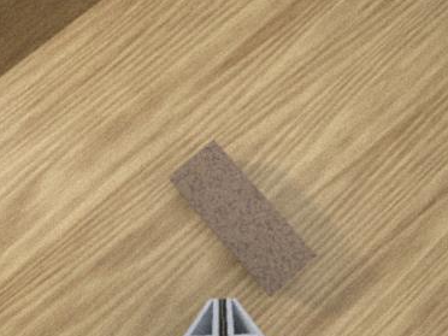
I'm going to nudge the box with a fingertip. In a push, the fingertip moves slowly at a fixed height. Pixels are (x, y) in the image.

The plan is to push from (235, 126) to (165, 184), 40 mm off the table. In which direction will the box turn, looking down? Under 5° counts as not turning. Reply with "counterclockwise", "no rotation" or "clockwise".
counterclockwise

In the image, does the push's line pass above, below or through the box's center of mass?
Above it

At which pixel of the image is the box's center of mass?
(239, 218)
